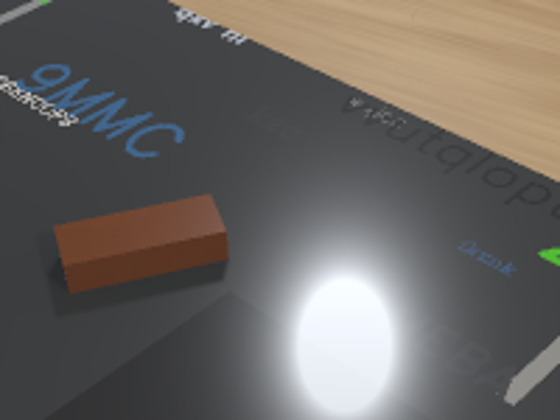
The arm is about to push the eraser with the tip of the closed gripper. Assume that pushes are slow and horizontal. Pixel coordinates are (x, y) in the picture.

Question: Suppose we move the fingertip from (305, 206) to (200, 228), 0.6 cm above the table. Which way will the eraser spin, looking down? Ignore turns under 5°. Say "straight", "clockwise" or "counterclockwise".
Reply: straight

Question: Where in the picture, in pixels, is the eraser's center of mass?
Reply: (141, 242)
